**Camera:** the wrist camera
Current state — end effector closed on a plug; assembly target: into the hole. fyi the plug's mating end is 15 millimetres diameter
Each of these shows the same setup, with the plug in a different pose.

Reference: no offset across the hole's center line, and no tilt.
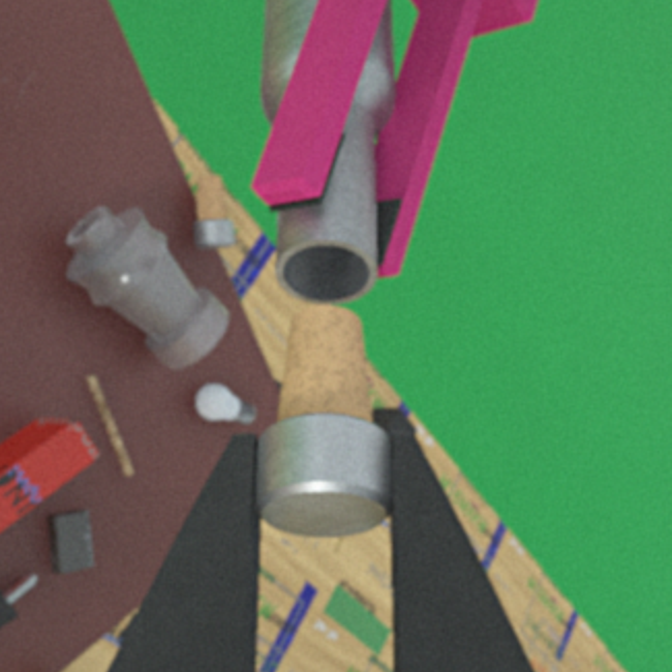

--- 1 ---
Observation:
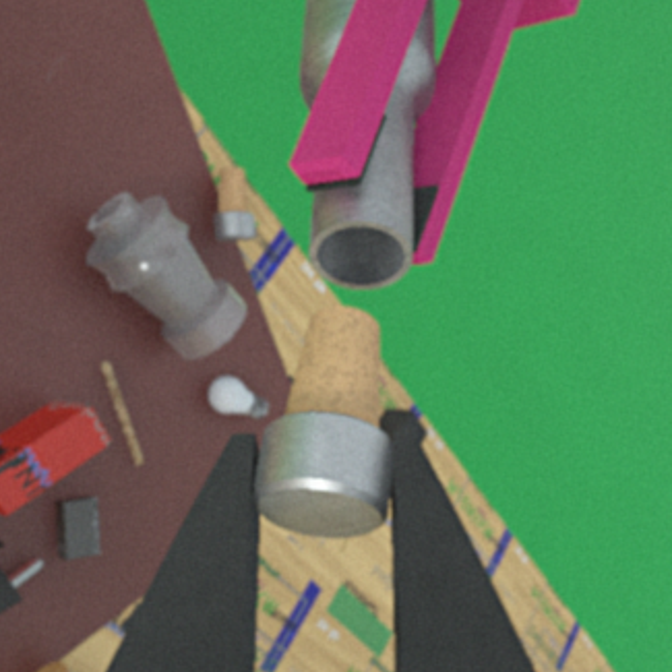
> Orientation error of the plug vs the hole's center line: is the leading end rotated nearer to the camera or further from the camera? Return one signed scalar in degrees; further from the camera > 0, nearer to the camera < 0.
0
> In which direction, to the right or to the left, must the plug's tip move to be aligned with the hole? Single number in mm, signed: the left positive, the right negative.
-2.4

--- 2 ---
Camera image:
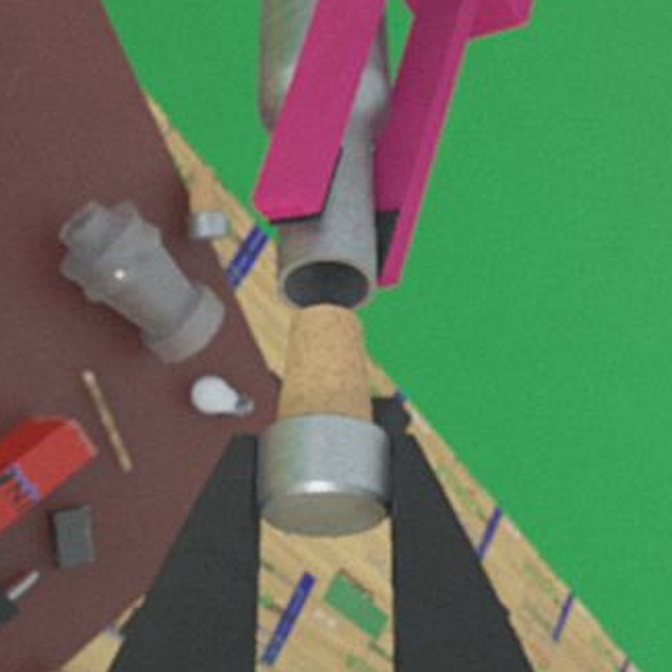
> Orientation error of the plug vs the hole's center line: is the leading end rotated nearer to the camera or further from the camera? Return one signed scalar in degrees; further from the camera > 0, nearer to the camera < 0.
1
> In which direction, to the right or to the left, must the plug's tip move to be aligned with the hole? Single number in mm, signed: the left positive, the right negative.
-0.2

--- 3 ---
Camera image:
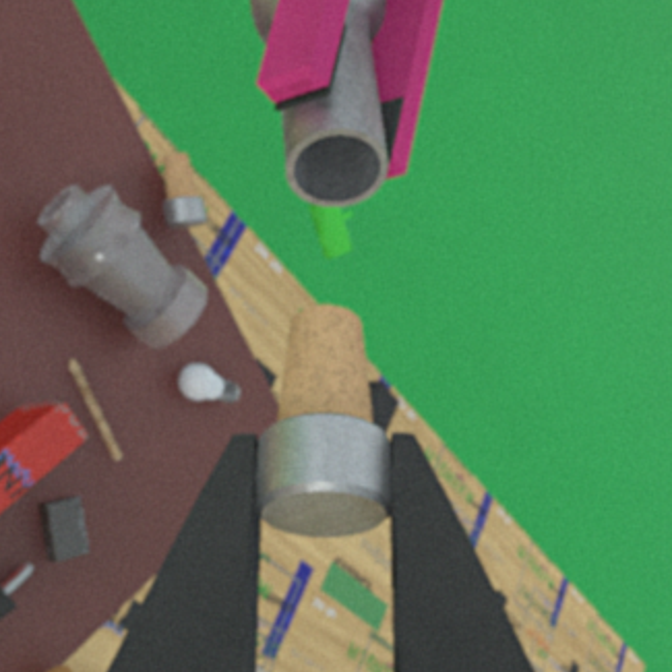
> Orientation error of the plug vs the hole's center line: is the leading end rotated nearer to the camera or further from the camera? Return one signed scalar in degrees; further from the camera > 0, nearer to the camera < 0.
0
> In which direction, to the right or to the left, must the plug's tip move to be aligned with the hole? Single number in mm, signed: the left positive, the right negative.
-4.7

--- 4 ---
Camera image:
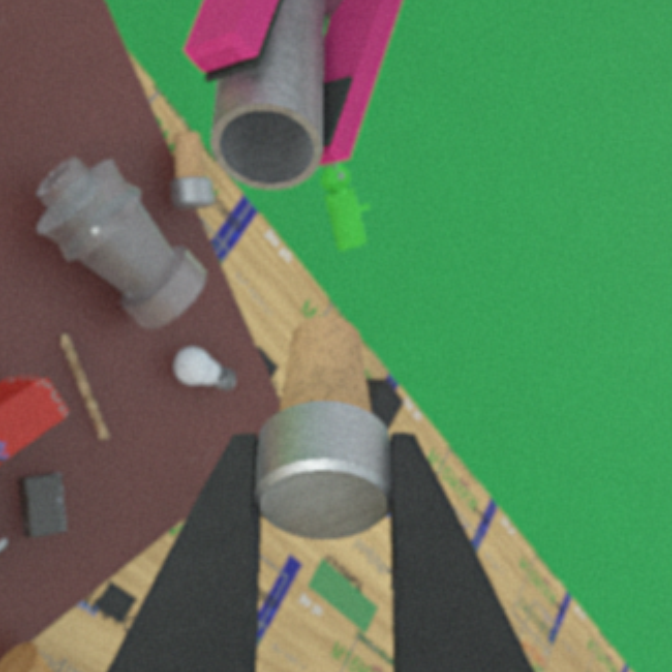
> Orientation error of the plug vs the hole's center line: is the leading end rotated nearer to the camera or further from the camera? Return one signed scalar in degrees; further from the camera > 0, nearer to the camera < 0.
11
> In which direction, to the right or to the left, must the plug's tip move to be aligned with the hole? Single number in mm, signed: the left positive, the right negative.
10.9

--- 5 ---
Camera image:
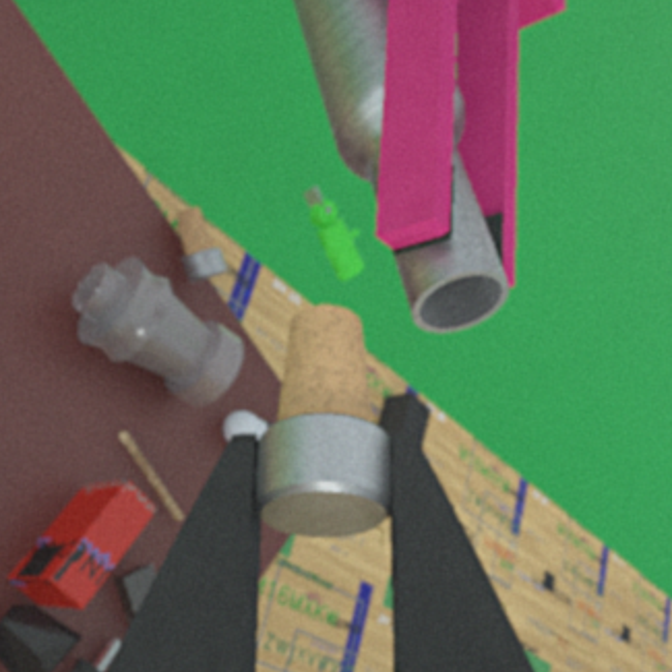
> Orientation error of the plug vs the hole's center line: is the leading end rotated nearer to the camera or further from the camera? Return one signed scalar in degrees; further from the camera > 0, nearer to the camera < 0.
4
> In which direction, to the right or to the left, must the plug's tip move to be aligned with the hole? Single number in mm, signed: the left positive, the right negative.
-23.8

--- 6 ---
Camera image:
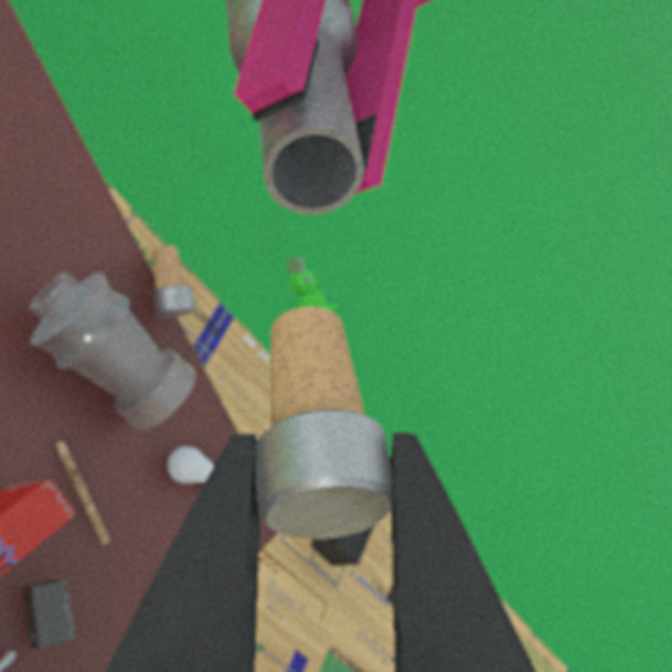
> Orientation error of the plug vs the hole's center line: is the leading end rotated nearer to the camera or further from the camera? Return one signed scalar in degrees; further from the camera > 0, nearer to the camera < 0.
-7
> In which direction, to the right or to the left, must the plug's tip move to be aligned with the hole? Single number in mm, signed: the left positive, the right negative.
-5.1

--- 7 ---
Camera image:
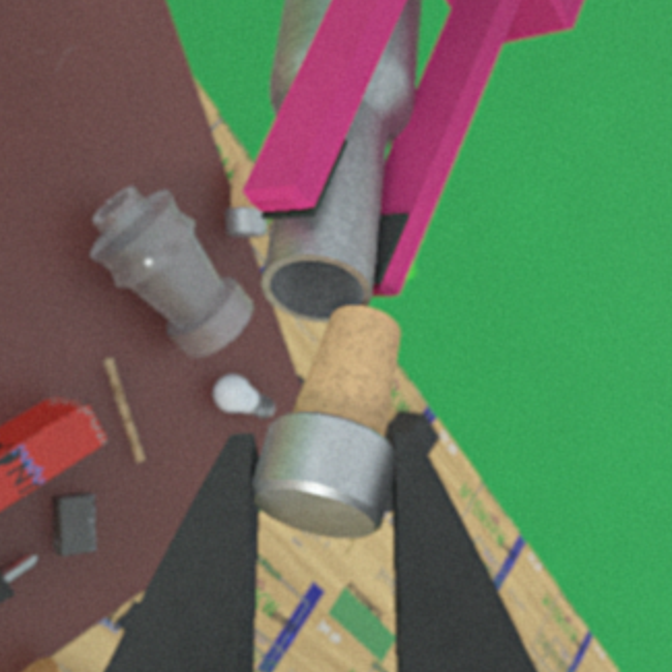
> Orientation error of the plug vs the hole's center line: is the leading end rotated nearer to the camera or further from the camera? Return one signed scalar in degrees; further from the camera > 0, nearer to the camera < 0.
-2
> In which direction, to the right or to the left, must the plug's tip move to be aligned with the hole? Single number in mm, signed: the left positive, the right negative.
8.7
